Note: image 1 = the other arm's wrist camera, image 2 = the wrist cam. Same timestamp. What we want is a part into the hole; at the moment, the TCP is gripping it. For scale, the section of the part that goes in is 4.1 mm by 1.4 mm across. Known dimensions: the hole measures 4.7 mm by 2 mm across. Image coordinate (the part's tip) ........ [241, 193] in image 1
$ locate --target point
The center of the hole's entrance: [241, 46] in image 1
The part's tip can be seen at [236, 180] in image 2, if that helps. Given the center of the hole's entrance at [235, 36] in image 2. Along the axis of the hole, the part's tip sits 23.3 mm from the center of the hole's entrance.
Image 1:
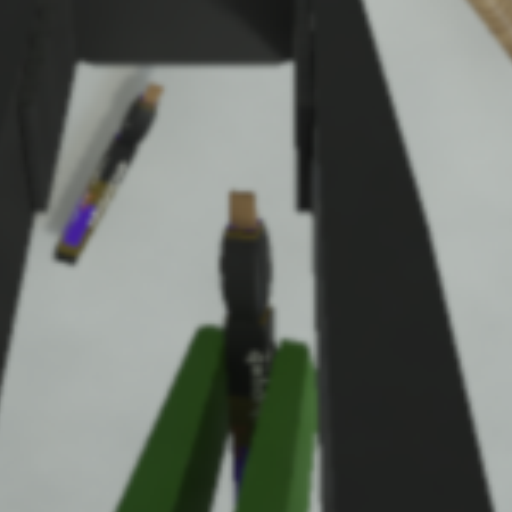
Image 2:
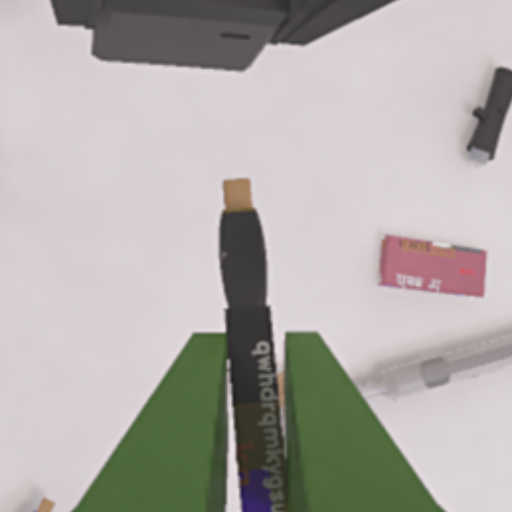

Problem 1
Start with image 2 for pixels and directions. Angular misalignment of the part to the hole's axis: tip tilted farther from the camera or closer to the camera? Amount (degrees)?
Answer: 9° farther
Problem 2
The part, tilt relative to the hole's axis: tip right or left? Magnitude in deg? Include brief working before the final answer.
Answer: Tip at [236, 180]
30 mm back along its center line: [254, 386]
If it were straight, that would be at [236, 388]
The difference has a component of 17.4 px right
At about 7.25 px/mm, that's 17.4 / 7.25 = 2.4 mm
Its rear end leans asin(2.4 / 30) = 5° that way, so its tip points left
So: 5° left
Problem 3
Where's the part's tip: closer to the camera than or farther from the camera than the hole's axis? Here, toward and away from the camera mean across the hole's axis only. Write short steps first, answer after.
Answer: Image 2: tip at [236, 180], hole at [235, 36]
Image 1: tip at [241, 193], hole at [241, 46]
Let g be the gap along the axis, d the offset away from image 2's camera, and s the offset to the right in image 2
s ≈ 0.2 mm
In image 2 it looks 20.8 mm out along the axis: 0.92 g + 0.4 d = 20.8
In image 1 it looks 20.8 mm out along the axis: 0.85 g - 0.5 d + 0.14 s = 20.8
Solving: g = 23.4 mm, d = -1.8 mm
So: closer
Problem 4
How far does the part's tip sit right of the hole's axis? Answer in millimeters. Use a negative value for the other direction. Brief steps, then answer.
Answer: Tip at [236, 180], hole at [235, 36]
Gap along the axis ≈ 23.3 mm
Pushed straight in, it lands at [236, 32]
Its miss has a component of 1.2 px right
Scale that way ≈ 6.51 px/mm
Offset = 1.2 / 6.51 = 0.2 mm
So: 0.2
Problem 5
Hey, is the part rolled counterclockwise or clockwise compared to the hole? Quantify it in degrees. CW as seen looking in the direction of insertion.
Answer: Hard to tell from this view: probably between 6° clockwise and 27° counterclockwise. A closer look or another angle would help.
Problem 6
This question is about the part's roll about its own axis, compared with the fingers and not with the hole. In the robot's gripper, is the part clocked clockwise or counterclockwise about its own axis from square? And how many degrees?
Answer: Unclear from this view: somewhere between 24° clockwise and 8° counterclockwise. I'd look again from closer, or from another side.
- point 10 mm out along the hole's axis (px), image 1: [242, 108]
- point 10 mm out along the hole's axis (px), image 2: [235, 96]
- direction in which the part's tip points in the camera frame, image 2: [-0.09, -0.95, 0.30]
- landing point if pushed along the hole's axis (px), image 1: [239, 52]
